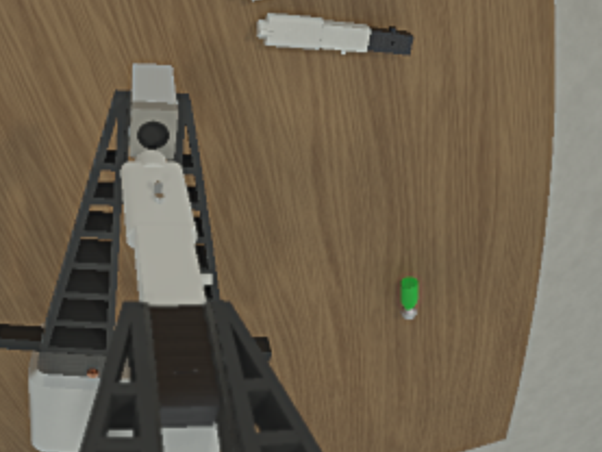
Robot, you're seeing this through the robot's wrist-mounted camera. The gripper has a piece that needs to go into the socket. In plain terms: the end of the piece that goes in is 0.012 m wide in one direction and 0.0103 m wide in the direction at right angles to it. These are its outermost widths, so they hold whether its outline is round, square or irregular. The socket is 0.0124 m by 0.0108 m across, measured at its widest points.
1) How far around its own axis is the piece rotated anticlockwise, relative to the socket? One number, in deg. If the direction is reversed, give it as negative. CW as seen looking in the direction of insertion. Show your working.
Across its tip, its midline runs from (134, 162) to (165, 163)
Matched to the socket, that would run from (134, 162) to (165, 163)
So it's rolled about 0°
Final answer: 0

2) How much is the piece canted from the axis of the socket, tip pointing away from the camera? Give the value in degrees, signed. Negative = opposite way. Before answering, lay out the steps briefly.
If it were straight, the piece would be seen about 31° from end-on
It's seen about 33° from end-on
Its rear end leans 33 - 31 = 2° further from the camera, so its tip points nearer to the camera
Final answer: -2

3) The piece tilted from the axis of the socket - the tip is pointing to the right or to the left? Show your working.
Tip at (150, 162)
50 mm back along its center line: (166, 269)
If it were straight, that would be at (152, 265)
The difference has a component of 14.2 px to the right
At about 3.9 px/mm, that's 14.2 / 3.9 = 3.6 mm
Its rear end leans asin(3.6 / 50) = 4° that way, so its tip points to the left
Final answer: Left

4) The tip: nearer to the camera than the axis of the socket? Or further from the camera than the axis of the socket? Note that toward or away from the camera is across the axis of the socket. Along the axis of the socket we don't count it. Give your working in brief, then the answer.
Tip at (150, 162), socket at (153, 135)
Gap along the axis ≈ 10.1 mm
Pushed straight in, it lands at (149, 147)
Its miss has a component of 11.5 px further from the camera
Scale that way ≈ 2.64 px/mm
Offset = 11.5 / 2.64 = 4.4 mm
Final answer: Further
